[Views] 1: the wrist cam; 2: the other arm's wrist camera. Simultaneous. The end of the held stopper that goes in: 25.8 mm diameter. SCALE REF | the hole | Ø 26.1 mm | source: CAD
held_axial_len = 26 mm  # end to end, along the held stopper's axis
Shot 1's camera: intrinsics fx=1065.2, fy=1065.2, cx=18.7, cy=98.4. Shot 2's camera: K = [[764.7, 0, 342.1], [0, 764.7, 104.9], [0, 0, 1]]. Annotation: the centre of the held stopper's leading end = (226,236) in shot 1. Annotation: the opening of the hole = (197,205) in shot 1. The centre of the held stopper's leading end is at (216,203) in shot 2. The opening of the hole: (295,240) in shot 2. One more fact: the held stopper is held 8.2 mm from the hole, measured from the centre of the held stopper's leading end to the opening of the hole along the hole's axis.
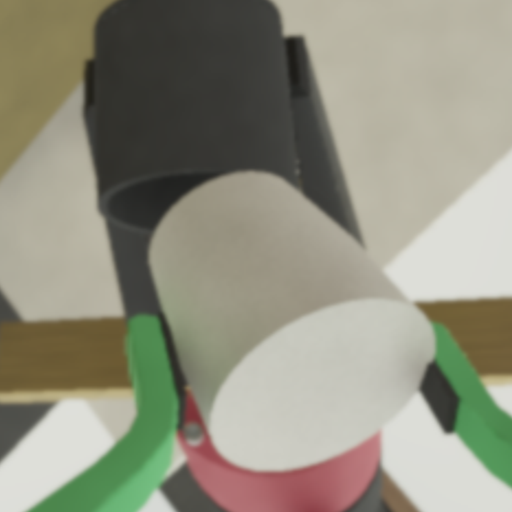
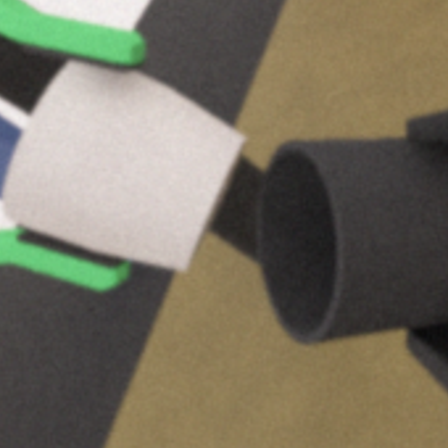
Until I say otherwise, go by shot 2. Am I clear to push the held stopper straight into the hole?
No. Tilt the held stopper's rear end 27° toward the bottom of the picture and 21° nearer to the camera, pivoting on its leading end. Move the held stopper 6 mm toward the bottom of the picture and 9 mm nearer to the camera. Then guide it straight in.
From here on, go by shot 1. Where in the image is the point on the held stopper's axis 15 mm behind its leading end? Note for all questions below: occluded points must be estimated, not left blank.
(278,318)
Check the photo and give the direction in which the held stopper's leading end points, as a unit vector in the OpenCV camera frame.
[-0.27, -0.55, 0.79]
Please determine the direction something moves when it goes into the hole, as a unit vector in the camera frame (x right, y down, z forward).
[0.01, -0.91, 0.42]
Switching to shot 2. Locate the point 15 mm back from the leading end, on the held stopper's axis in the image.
(123,163)
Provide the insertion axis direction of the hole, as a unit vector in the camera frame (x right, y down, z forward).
[0.88, 0.00, 0.48]
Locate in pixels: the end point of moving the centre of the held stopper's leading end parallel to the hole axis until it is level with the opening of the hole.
(267,200)
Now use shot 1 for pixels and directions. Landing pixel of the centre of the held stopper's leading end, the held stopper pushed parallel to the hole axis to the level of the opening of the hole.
(221,178)
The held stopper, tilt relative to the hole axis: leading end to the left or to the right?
Left
